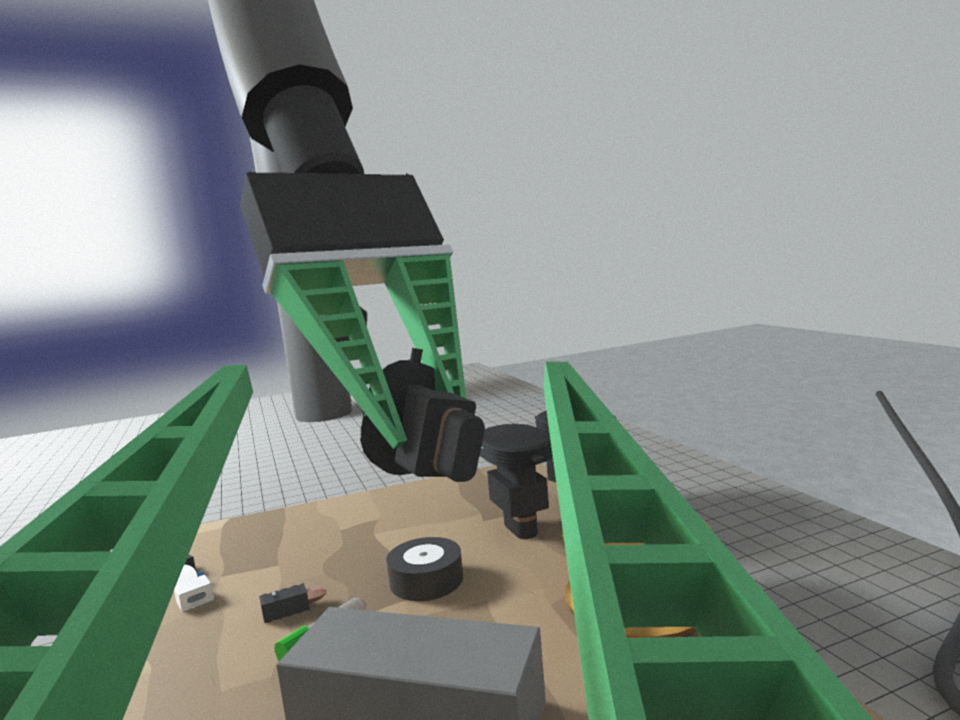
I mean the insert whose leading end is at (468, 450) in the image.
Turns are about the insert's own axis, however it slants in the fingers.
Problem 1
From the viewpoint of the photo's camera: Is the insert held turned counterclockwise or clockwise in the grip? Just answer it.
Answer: clockwise
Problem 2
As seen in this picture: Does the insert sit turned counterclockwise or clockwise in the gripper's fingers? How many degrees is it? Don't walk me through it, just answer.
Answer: clockwise, 15°
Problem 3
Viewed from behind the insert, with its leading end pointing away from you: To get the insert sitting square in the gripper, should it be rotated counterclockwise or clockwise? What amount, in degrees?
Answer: clockwise, 15°
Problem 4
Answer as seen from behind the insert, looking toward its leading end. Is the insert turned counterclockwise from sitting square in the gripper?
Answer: yes
